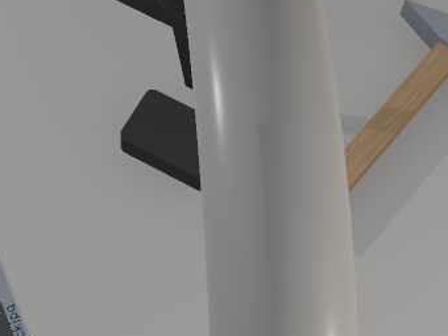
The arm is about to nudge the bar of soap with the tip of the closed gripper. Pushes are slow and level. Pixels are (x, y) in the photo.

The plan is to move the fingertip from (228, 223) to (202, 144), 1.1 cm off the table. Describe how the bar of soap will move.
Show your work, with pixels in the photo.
In the photo, it goes mostly up.
The center of mass is at (176, 139).
The push's line passes right of the center of mass.
Pushing up, right of the center of mass, turns it counterclockwise.
Answer: It slides, and turns counterclockwise by about 15° (seen from above).
